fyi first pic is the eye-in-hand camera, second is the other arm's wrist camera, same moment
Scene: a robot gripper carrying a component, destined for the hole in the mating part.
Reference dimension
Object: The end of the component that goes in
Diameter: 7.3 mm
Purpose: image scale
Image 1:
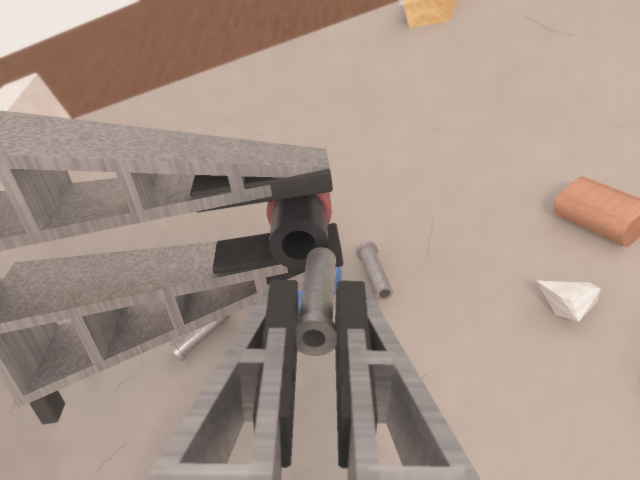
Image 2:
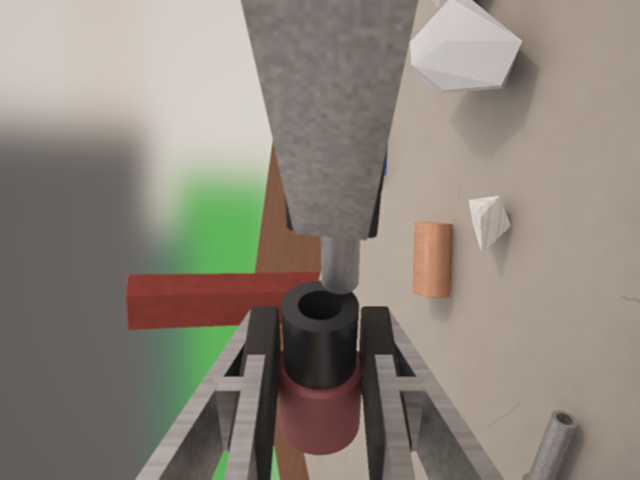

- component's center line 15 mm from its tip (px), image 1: [317, 296]
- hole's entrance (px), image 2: [320, 304]
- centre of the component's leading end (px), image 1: [321, 259]
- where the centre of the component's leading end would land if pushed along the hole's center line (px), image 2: [340, 288]
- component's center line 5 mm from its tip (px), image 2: [340, 261]
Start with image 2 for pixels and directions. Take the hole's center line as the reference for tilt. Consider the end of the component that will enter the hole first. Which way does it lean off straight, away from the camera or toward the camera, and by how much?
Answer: Away from the camera, 5°
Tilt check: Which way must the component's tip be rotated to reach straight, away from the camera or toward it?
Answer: The tip must be rotated 5° toward the camera.
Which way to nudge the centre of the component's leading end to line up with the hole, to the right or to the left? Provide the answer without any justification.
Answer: left
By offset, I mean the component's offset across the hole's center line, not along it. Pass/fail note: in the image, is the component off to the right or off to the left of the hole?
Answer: Off to the right
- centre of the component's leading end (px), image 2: [340, 281]
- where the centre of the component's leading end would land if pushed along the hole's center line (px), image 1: [321, 255]
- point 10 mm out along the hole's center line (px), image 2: [320, 262]
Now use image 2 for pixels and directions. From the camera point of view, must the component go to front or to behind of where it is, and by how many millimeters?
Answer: To front, 5.2 mm
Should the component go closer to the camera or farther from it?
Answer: Closer
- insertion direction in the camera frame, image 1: [-0.03, -0.55, 0.84]
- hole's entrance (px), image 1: [299, 245]
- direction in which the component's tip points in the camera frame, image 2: [0.02, 0.78, 0.62]
